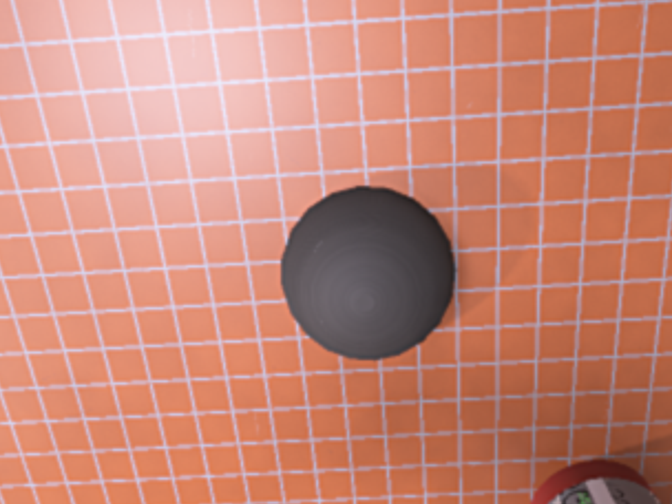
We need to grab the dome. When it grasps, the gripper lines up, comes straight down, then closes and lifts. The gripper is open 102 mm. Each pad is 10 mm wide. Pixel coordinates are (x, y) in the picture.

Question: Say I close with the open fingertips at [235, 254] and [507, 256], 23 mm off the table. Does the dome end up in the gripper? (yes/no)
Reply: no
